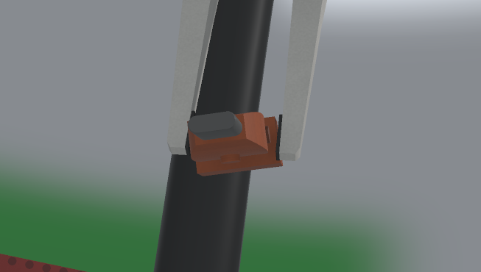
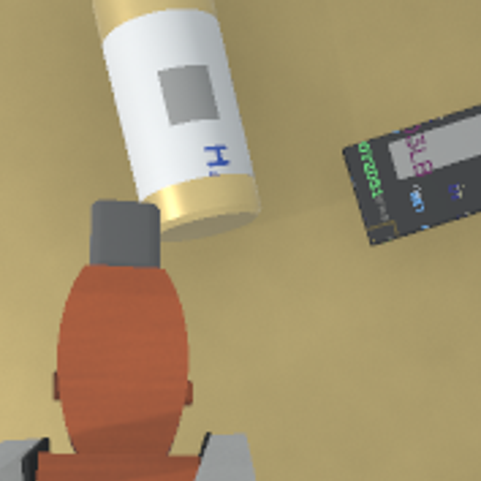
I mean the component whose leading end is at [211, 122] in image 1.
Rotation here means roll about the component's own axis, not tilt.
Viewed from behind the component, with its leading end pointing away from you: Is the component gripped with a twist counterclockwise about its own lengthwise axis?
No
